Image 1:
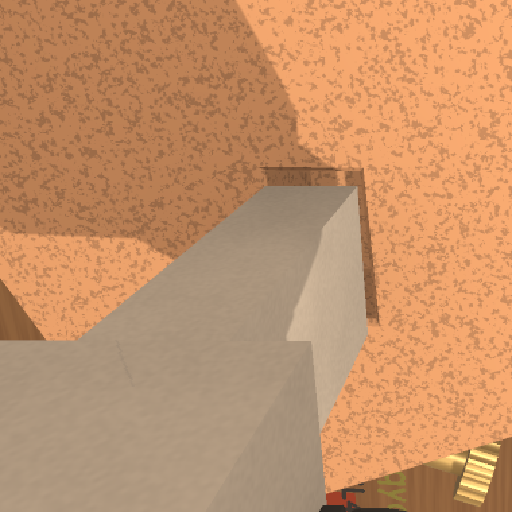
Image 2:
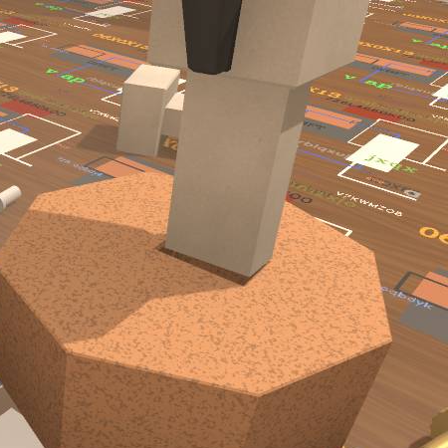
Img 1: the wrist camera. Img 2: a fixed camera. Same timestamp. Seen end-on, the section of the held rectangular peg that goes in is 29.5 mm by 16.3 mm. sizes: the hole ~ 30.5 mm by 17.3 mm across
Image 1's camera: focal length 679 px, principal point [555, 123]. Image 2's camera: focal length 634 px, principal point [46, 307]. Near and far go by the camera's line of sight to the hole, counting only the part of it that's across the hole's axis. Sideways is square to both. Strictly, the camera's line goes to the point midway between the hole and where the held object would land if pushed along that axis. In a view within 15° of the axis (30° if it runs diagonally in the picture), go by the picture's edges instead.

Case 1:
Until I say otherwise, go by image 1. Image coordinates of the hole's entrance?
[320, 249]
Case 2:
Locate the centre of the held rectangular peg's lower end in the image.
[318, 262]
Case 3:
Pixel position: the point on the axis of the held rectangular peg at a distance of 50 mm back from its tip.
[168, 461]
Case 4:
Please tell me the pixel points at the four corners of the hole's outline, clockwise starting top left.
[262, 172], [358, 173], [374, 321], [285, 319]
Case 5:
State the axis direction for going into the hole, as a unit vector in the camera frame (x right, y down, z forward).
[0.05, -0.31, 0.95]
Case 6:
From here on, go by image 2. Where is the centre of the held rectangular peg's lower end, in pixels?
[217, 252]
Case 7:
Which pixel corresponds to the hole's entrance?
[211, 255]
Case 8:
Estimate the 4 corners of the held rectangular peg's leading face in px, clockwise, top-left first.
[164, 247], [189, 231], [271, 258], [249, 277]
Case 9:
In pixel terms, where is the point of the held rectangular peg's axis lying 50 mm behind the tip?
[246, 93]
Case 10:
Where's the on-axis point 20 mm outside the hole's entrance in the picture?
[224, 199]
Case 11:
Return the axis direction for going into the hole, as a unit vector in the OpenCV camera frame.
[-0.03, 0.80, 0.60]
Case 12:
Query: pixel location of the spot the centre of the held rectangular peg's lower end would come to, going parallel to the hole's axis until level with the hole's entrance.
[216, 256]
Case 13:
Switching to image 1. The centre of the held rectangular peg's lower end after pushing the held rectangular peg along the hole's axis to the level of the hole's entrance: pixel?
[321, 258]
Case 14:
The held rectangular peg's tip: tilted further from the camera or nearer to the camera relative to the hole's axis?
further
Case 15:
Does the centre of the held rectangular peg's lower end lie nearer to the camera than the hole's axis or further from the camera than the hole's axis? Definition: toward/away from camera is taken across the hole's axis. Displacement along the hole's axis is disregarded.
further
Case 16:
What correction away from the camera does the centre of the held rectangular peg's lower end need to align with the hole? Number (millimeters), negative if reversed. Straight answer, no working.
-1.4
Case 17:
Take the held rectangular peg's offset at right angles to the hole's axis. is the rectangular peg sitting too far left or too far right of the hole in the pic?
too far right
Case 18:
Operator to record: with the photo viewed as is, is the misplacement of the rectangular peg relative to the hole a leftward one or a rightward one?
Rightward
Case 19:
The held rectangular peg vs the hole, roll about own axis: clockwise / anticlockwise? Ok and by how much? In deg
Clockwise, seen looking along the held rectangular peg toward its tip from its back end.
clockwise, 1 degree
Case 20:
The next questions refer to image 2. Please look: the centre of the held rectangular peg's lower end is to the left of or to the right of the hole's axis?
right
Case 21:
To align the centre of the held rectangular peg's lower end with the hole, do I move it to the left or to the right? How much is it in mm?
left, 1.6 mm
